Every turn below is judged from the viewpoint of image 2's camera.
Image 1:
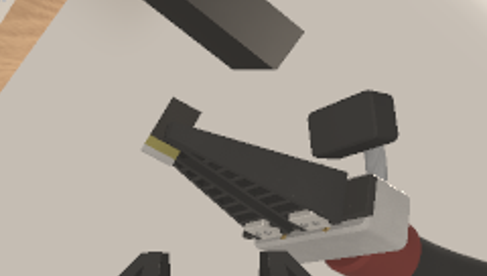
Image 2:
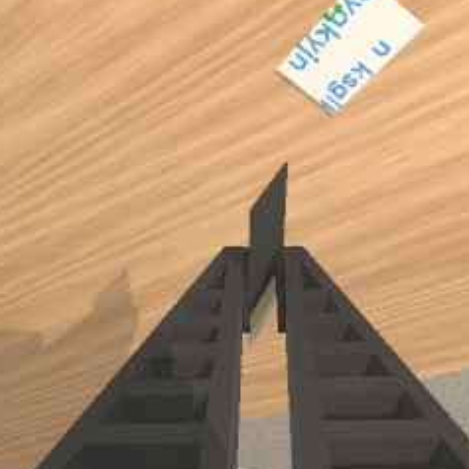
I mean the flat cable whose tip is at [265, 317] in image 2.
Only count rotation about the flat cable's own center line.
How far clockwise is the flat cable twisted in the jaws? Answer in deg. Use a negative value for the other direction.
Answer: 25
